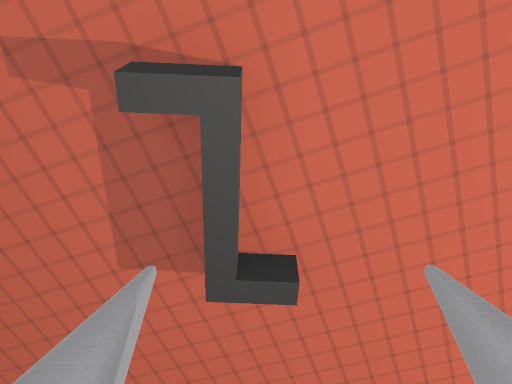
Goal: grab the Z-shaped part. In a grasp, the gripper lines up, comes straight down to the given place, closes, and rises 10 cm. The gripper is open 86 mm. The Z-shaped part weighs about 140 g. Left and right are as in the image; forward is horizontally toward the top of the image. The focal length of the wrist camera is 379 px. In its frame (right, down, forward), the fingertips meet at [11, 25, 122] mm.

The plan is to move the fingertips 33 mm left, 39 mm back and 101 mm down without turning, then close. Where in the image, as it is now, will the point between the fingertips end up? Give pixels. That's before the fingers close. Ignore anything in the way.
[221, 209]

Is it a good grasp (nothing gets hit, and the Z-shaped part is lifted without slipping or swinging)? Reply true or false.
false

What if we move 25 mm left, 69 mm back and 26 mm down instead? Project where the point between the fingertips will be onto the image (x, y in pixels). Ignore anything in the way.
[226, 348]

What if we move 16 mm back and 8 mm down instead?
[286, 291]
